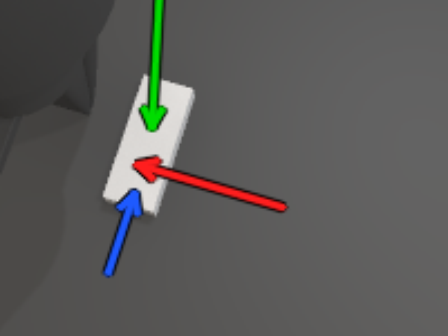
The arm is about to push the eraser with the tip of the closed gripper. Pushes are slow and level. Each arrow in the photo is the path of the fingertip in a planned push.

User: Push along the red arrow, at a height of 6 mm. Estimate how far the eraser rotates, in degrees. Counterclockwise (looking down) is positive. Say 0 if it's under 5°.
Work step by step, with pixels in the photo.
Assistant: The push goes from (282, 207) to (137, 164).
In the photo, it goes mostly left.
The center of mass is at (150, 145).
The push's line passes below the center of mass.
Pushing left, below the center of mass, turns it clockwise.
Answer: -32
